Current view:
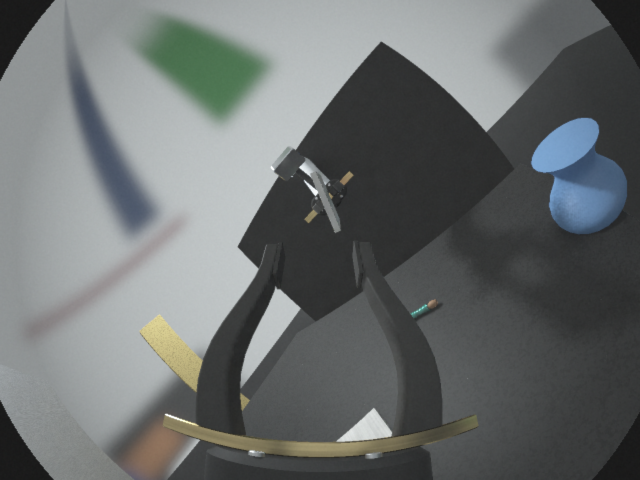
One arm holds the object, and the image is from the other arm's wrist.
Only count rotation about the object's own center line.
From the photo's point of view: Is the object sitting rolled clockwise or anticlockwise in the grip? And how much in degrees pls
24° clockwise

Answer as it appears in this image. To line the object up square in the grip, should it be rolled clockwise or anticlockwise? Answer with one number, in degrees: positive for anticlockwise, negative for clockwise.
24

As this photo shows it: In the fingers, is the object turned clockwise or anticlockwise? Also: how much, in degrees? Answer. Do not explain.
24° clockwise
